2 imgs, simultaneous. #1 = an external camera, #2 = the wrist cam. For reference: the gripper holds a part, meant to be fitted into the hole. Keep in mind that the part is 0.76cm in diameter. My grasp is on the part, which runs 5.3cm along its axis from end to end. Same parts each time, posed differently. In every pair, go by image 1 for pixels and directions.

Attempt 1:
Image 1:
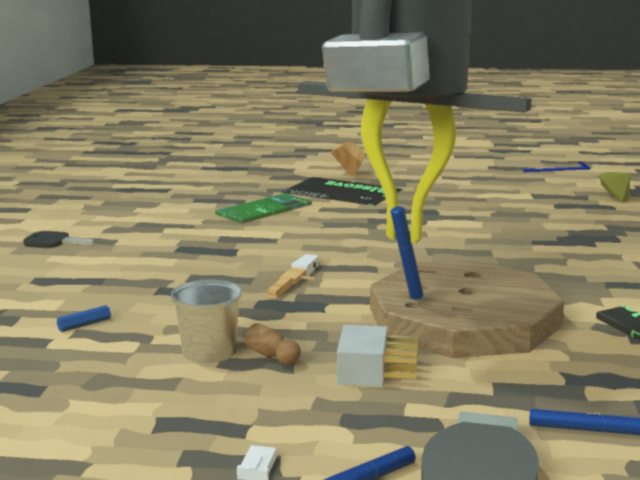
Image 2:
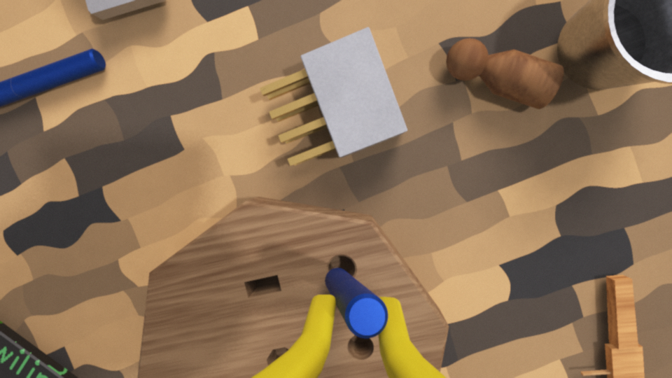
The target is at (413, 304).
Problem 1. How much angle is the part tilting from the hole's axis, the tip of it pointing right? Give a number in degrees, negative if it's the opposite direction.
+12.6
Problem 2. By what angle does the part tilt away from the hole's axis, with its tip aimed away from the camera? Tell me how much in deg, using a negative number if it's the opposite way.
+6.8
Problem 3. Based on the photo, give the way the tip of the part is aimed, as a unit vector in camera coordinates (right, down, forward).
[0.24, 0.89, 0.40]

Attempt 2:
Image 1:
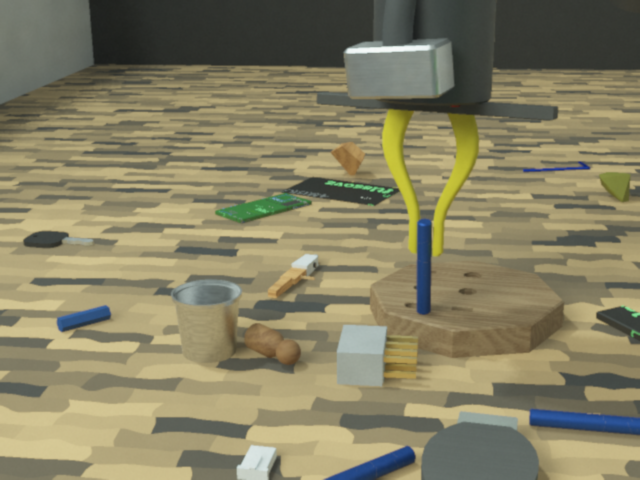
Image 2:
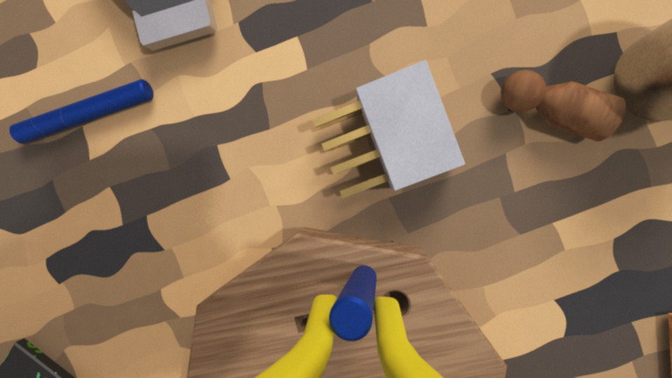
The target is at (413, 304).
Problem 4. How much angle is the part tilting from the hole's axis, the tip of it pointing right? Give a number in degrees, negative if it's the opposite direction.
+0.8
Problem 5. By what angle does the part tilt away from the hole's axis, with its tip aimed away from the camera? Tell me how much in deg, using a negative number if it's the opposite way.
+7.9
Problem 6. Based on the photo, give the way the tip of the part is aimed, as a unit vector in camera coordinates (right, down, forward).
[0.04, 0.90, 0.44]

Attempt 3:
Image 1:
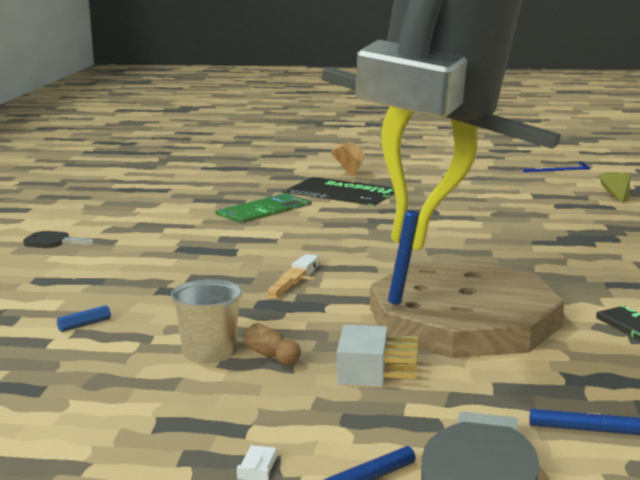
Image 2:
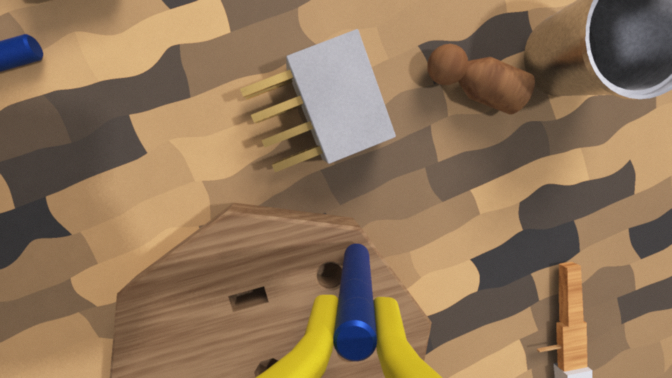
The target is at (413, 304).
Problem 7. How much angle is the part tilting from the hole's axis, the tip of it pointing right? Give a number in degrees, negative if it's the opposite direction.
-9.5
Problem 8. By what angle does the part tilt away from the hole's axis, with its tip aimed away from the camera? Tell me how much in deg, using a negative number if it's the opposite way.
+5.2
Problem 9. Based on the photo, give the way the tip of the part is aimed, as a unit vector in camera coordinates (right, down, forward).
[-0.15, 0.90, 0.41]

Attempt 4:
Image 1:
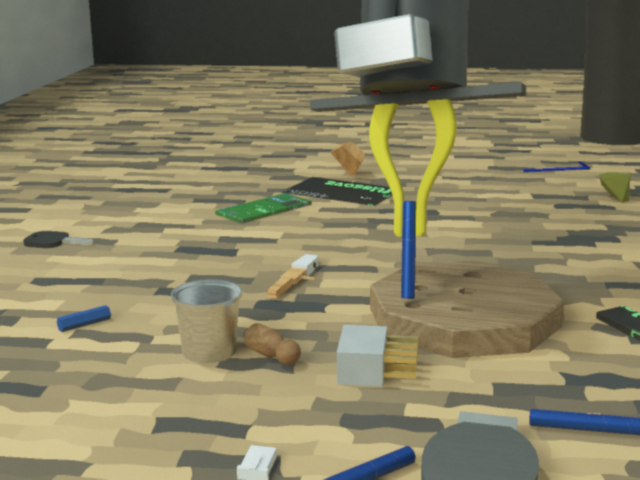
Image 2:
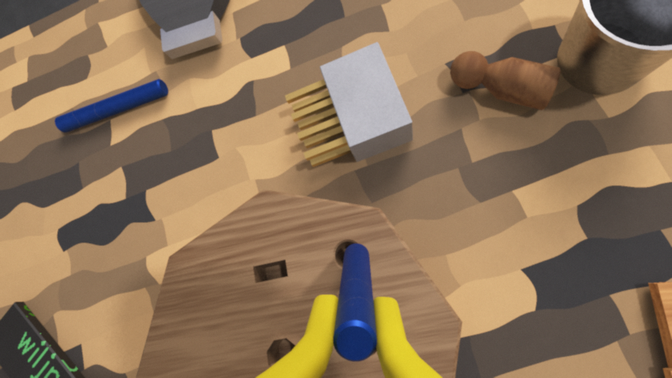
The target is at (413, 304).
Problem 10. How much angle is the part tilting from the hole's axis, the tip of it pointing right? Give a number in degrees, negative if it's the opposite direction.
+0.2
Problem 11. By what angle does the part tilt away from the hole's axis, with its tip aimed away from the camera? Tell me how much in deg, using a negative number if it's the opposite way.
-21.7
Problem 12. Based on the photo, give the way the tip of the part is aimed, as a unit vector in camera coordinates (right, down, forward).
[-0.03, 1.00, -0.05]

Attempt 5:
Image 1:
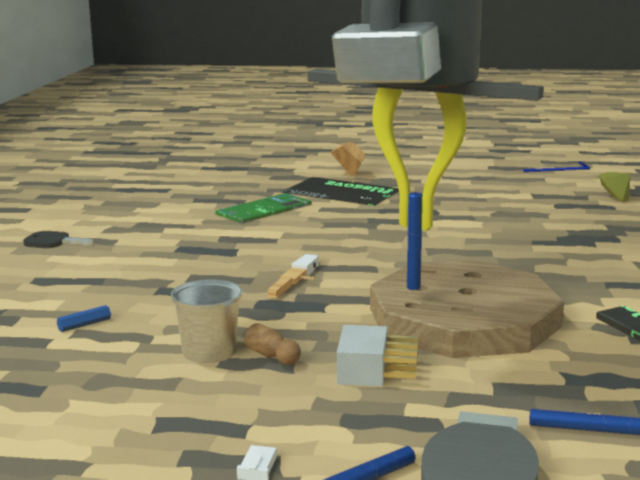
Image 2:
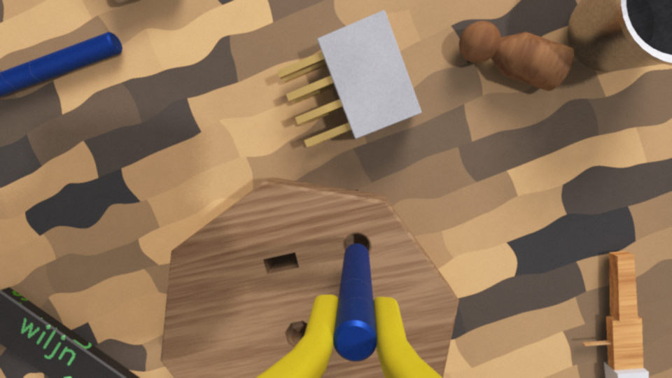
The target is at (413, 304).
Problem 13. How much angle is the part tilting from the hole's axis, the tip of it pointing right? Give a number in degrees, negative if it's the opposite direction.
0.0
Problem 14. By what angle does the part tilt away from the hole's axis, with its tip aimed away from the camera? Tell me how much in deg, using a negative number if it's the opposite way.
0.0
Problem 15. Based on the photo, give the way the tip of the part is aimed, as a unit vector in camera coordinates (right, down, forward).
[0.01, 0.95, 0.32]

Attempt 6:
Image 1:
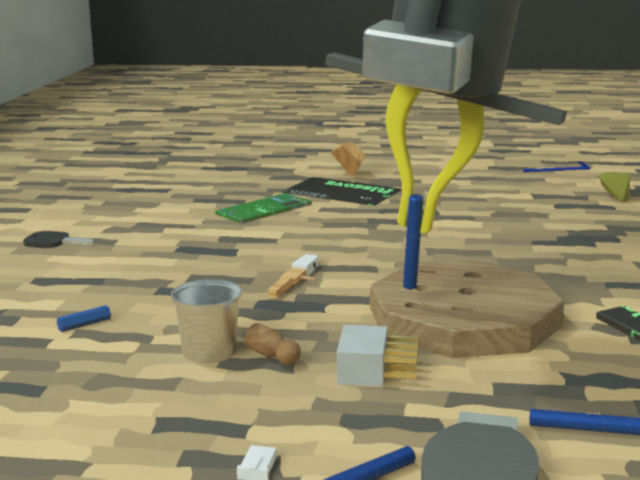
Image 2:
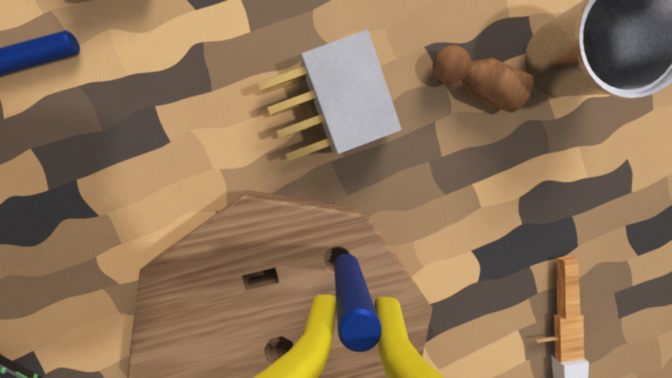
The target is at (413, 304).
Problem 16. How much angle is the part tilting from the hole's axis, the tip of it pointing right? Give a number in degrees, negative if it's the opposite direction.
-2.5
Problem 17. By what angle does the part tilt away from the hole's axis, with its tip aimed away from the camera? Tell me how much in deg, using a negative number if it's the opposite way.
+7.1
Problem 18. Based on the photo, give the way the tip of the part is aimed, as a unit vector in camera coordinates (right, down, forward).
[-0.02, 0.90, 0.44]
